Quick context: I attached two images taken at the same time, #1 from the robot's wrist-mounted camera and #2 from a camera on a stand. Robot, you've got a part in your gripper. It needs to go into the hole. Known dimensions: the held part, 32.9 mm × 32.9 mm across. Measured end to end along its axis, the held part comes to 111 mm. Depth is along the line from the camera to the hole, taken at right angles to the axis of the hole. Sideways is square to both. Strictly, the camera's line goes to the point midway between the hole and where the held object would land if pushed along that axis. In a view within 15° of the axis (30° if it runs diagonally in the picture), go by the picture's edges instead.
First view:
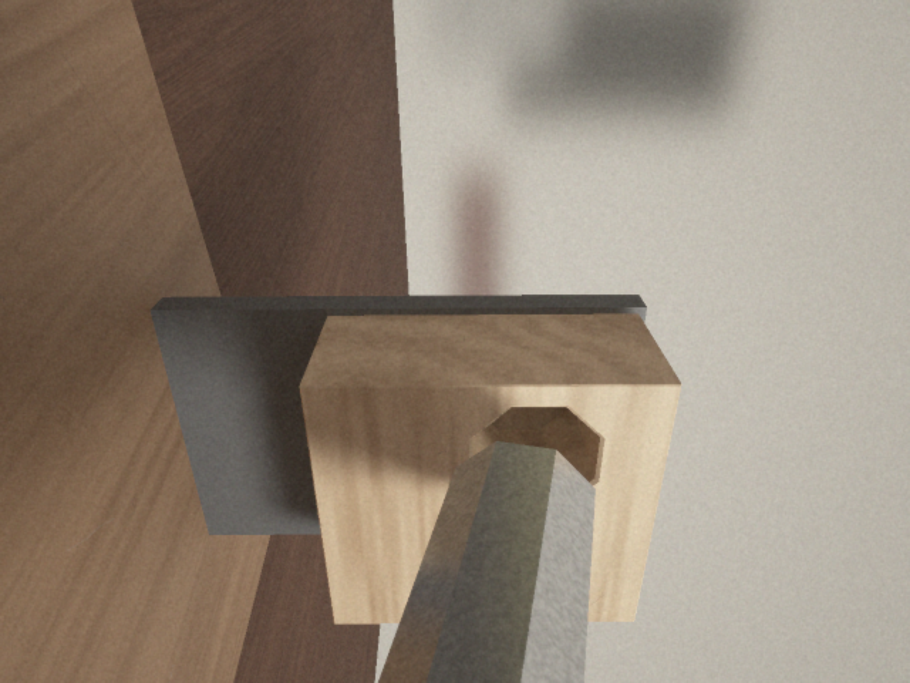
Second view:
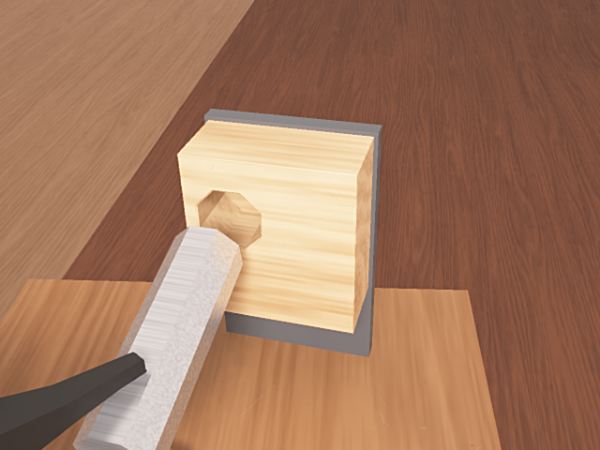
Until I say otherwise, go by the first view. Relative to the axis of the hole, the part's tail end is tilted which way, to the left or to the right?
Left
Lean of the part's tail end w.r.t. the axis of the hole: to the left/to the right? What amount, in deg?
14 deg left
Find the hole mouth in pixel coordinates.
(535, 461)
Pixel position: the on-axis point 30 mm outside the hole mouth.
(551, 546)
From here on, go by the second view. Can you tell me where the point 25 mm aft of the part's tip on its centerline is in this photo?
(191, 289)
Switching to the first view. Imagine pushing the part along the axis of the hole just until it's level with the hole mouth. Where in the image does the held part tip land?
(515, 450)
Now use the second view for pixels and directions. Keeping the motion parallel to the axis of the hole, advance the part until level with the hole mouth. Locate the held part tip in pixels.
(222, 229)
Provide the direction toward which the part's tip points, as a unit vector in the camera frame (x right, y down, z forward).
[0.25, -0.71, 0.65]
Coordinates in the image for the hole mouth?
(228, 221)
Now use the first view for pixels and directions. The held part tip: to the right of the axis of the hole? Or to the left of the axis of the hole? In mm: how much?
4.8 mm left
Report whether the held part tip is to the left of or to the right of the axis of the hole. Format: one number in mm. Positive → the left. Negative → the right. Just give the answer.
+4.8
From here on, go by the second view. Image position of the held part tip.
(209, 250)
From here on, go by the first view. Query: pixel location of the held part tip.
(522, 499)
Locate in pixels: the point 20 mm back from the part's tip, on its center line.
(509, 565)
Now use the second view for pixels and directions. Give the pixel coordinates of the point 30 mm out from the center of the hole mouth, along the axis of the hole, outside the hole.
(206, 255)
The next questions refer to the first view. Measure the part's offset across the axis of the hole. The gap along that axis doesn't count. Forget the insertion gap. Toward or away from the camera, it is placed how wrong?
Too much toward the camera
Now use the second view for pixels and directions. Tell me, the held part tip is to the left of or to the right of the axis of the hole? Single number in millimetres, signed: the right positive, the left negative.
-0.1
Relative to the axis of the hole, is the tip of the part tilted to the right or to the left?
Left
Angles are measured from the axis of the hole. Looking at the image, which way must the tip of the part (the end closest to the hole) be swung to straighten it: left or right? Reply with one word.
right
